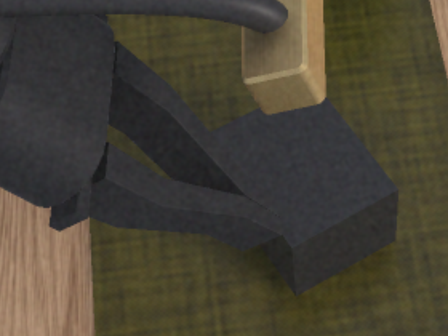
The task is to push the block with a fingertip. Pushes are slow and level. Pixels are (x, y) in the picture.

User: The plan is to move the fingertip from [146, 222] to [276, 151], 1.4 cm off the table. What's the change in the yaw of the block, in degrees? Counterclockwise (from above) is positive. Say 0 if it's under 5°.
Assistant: -40
